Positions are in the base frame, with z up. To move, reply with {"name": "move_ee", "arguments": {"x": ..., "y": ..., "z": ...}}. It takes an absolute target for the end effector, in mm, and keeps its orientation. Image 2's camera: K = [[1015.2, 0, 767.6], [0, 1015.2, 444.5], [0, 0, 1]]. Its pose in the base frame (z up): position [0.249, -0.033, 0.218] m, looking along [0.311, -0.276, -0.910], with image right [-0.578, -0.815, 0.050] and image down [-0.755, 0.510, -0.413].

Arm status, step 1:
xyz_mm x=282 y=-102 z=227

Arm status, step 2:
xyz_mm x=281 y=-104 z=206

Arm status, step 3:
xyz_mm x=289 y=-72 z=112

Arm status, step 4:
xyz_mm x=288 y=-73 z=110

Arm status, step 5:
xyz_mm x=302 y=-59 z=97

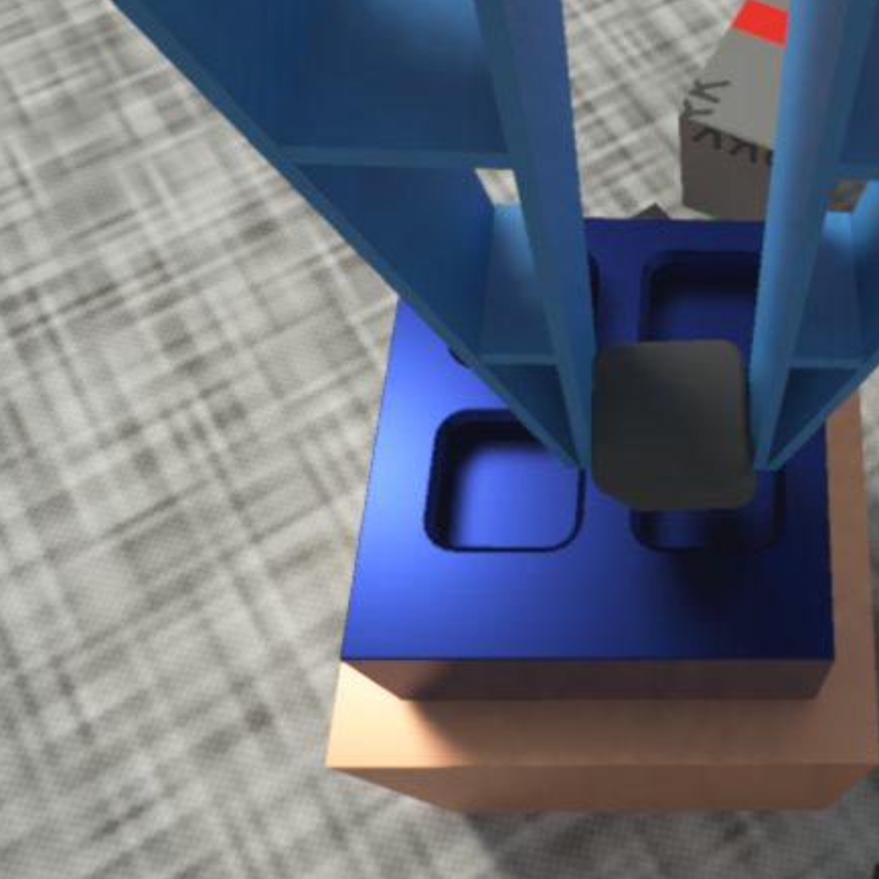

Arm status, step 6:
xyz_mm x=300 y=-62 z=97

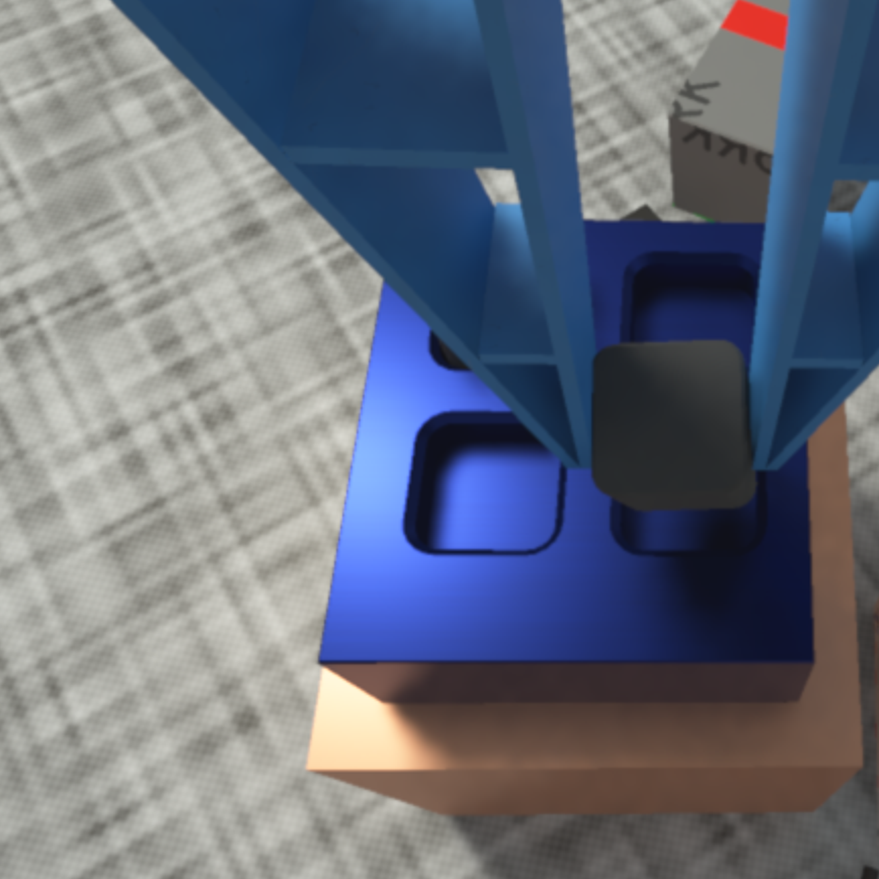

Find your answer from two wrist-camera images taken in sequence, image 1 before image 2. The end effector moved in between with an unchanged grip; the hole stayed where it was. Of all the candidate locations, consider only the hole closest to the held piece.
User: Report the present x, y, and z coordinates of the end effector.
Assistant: x=300 y=-62 z=97

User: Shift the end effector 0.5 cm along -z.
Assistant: {"name": "move_ee", "arguments": {"x": 300, "y": -62, "z": 92}}

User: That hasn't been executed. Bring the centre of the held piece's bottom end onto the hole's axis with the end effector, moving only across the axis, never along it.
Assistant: {"name": "move_ee", "arguments": {"x": 299, "y": -61, "z": 97}}

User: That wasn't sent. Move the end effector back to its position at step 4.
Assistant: {"name": "move_ee", "arguments": {"x": 288, "y": -73, "z": 110}}
